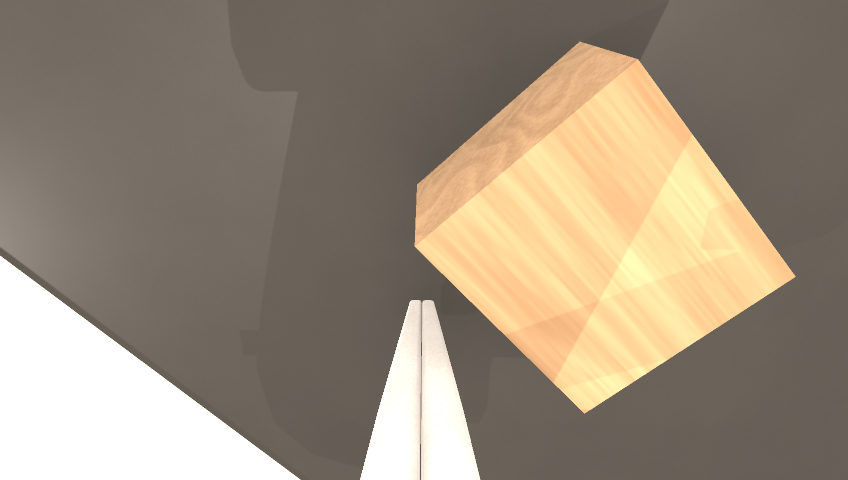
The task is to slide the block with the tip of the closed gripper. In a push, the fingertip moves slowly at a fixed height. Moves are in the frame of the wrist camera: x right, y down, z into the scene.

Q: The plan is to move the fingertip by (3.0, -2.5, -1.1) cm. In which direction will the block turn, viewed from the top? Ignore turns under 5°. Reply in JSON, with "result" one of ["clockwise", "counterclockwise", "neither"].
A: {"result": "neither"}

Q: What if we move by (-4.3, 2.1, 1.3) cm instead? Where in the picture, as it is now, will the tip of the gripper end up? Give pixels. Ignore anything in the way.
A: (301, 372)
